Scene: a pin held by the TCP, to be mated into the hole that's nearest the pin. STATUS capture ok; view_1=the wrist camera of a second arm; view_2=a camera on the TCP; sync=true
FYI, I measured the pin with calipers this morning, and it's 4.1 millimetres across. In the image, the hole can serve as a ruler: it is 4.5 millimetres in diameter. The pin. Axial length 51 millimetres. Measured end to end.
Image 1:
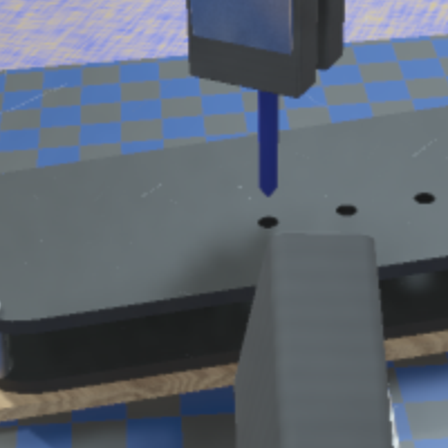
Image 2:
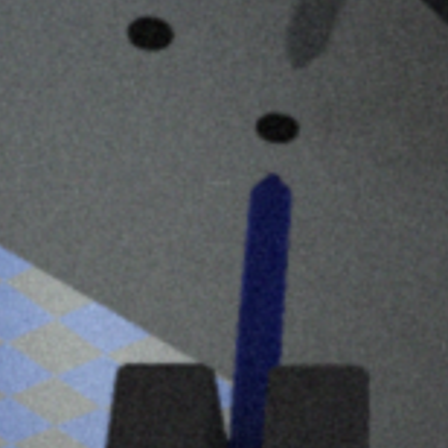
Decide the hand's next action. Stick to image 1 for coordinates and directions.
It's lined up and straight, so slide it straight in.
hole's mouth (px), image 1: [268, 222]
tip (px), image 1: [268, 195]
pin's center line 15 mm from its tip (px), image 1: [268, 132]
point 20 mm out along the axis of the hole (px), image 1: [268, 138]
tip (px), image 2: [272, 176]
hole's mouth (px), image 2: [277, 128]
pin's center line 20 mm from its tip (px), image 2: [259, 345]
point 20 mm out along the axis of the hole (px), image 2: [262, 286]
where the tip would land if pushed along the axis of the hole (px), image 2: [277, 128]
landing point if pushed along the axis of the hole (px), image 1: [268, 222]
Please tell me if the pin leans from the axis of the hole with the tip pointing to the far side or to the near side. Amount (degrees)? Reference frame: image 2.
0 degrees
